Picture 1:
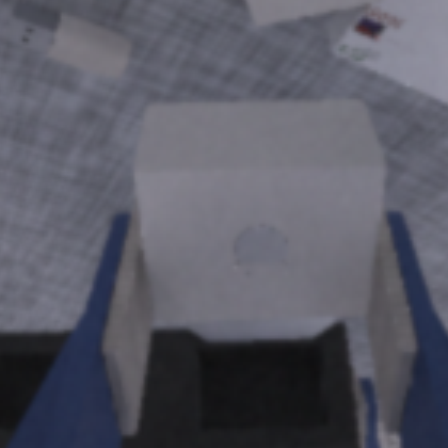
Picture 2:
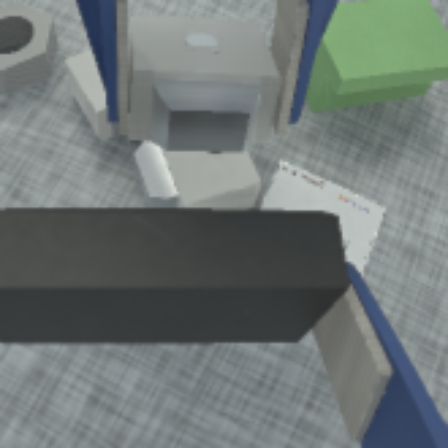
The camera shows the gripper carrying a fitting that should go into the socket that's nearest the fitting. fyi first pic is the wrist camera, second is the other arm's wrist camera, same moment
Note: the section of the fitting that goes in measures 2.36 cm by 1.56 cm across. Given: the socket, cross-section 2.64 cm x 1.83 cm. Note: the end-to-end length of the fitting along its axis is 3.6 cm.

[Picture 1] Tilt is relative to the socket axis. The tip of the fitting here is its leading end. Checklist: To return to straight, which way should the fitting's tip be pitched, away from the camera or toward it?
The tip should be pitched 15° away from the camera.
